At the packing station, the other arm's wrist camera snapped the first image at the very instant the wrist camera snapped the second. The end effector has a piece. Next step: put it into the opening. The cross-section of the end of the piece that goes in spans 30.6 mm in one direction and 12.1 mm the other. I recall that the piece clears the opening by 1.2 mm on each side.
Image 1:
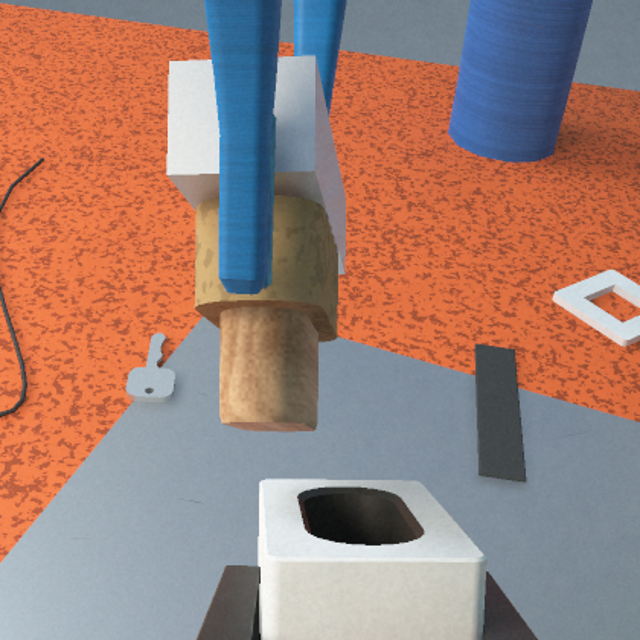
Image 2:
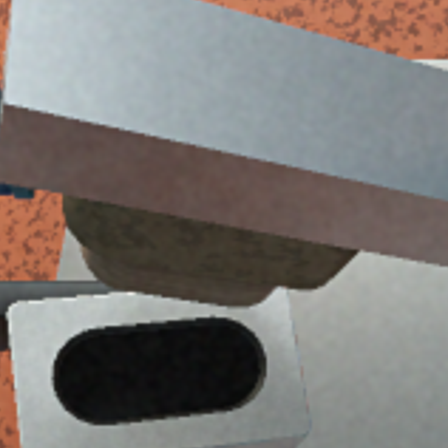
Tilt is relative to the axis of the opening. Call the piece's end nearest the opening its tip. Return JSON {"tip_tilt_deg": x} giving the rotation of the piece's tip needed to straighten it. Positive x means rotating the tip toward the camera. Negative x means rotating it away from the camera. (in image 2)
{"tip_tilt_deg": -4}
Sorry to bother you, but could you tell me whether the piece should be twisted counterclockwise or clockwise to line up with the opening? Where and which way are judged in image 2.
Counterclockwise
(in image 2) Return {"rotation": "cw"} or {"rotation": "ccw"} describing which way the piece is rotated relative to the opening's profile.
{"rotation": "cw"}
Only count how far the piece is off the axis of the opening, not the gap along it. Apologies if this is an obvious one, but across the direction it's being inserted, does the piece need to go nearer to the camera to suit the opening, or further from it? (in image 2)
nearer
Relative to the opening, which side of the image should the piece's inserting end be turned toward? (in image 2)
Right
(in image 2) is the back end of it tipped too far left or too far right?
right
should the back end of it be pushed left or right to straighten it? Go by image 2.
left
